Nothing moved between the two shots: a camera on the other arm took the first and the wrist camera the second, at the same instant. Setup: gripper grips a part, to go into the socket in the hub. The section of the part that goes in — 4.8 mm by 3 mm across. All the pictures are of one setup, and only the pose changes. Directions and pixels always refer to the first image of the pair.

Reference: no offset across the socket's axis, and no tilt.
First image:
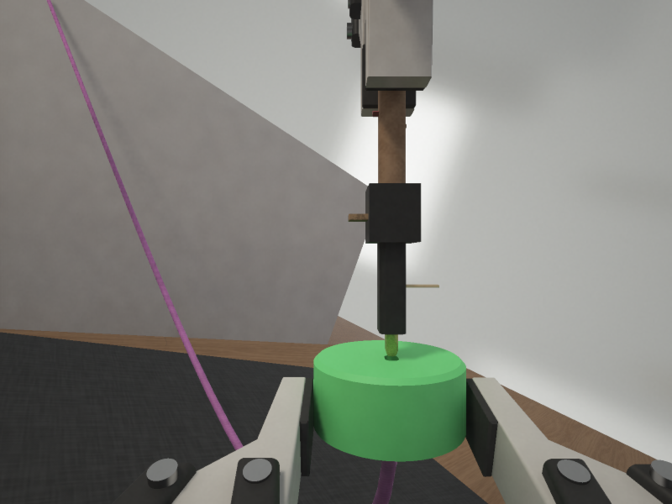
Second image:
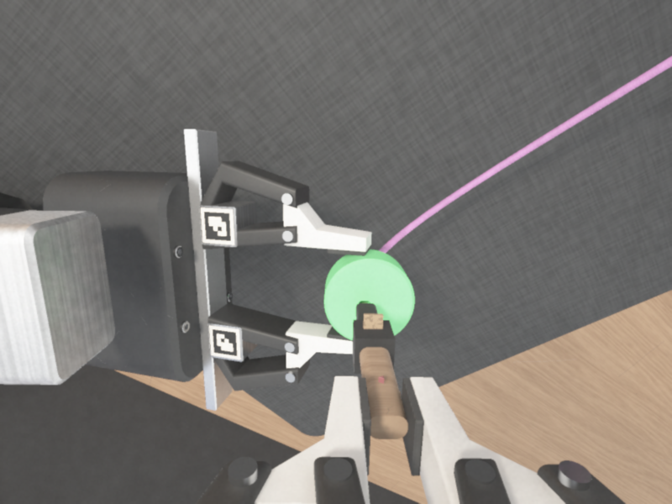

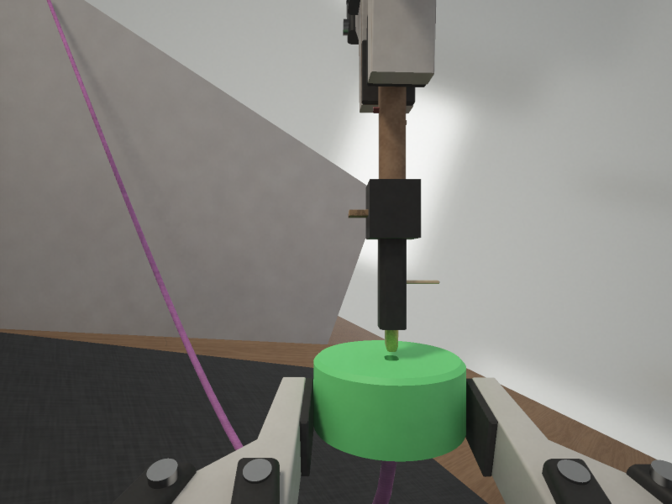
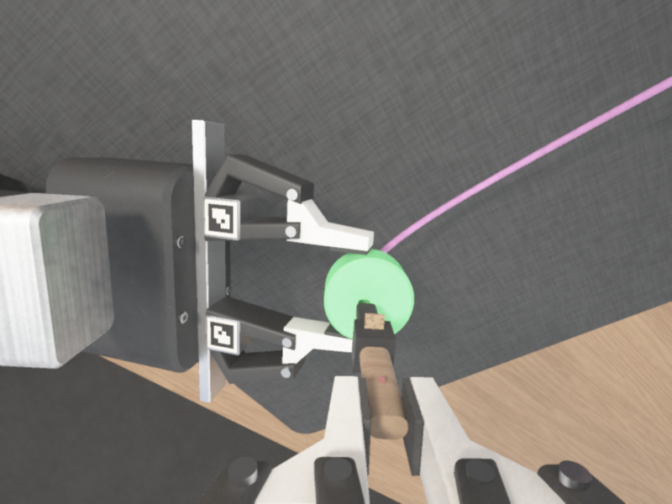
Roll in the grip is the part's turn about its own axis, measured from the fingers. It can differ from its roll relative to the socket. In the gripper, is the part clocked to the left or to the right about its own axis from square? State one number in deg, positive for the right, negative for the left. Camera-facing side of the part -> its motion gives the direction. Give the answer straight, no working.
-2.8

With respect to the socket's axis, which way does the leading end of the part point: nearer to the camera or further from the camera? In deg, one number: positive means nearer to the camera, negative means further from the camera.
0.0

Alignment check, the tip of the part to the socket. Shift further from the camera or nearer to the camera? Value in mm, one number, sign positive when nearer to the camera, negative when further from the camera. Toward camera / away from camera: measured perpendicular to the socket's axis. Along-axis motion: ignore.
0.1

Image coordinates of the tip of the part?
(391, 350)

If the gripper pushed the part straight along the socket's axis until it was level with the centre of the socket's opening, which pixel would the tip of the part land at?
(391, 357)

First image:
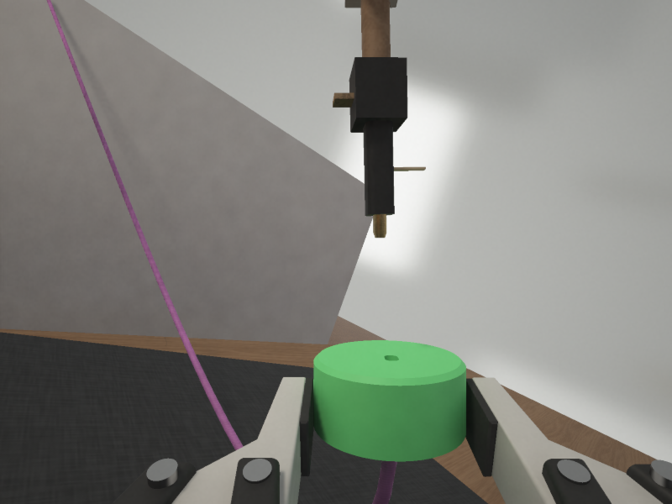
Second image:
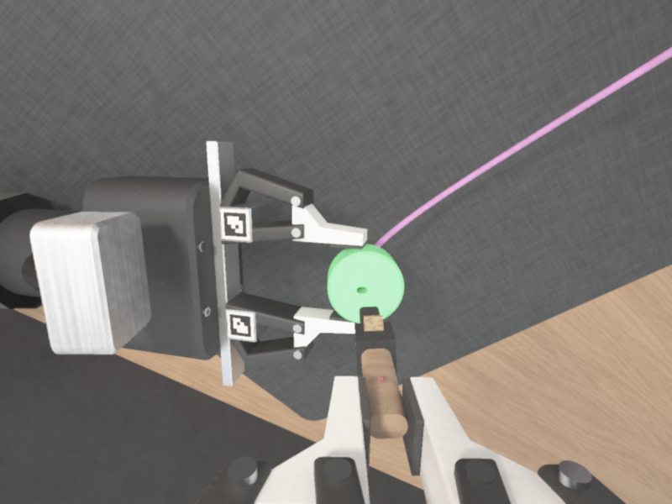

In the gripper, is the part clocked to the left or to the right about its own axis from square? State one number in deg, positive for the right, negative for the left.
4.3

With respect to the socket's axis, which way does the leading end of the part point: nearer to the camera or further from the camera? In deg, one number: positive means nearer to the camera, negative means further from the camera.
-2.5

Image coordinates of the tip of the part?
(380, 238)

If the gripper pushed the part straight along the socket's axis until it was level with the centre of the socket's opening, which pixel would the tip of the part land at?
(380, 357)

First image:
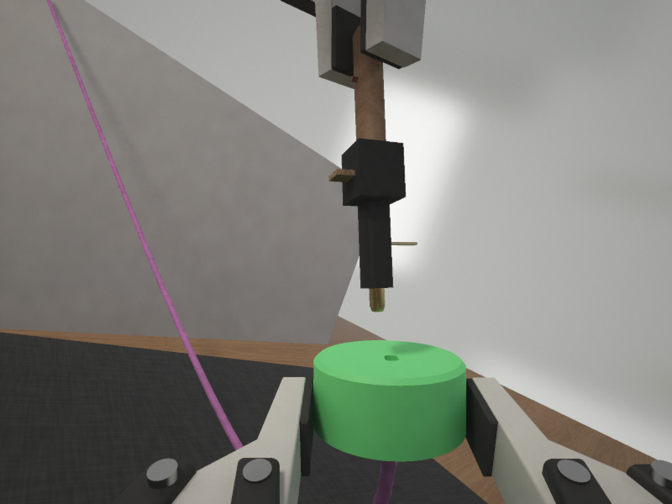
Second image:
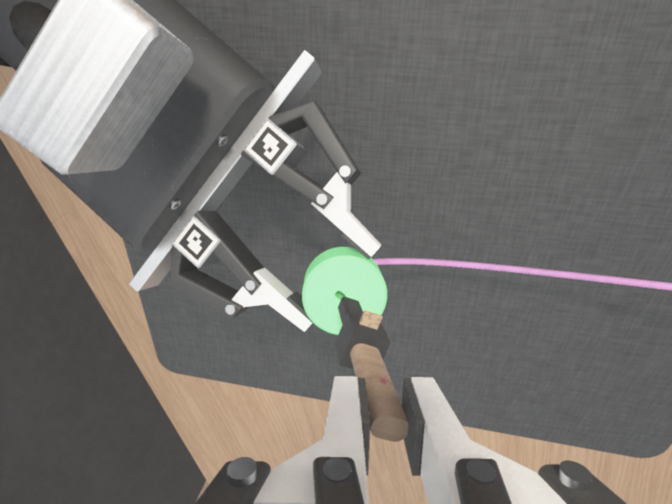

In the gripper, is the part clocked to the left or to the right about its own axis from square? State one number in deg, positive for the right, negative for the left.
-20.7

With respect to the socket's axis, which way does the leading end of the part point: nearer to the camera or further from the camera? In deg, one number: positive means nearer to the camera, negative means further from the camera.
4.7

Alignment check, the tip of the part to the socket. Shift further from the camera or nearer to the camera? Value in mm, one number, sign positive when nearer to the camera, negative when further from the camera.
-0.5

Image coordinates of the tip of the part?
(377, 311)

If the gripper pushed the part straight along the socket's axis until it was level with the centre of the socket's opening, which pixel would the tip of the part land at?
(377, 358)

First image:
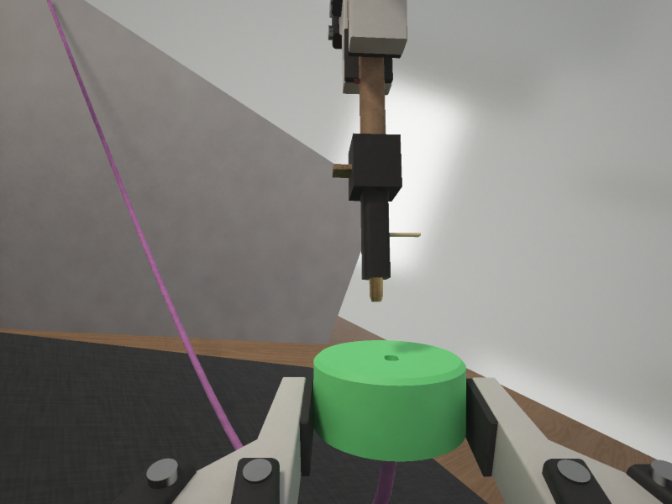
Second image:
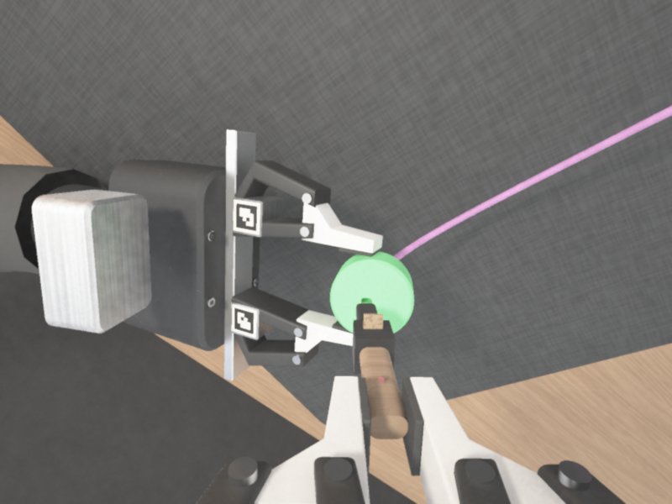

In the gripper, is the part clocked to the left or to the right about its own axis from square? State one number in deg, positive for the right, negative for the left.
0.0

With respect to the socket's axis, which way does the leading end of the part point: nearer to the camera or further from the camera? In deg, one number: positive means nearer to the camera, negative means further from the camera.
9.0

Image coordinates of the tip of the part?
(376, 301)

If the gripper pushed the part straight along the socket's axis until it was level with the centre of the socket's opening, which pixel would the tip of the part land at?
(376, 357)
